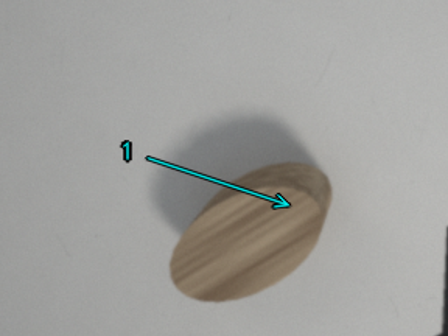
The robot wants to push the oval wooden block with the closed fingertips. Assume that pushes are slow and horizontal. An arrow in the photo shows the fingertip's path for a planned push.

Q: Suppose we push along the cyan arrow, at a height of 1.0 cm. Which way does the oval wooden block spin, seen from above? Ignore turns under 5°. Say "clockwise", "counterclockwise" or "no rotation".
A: clockwise
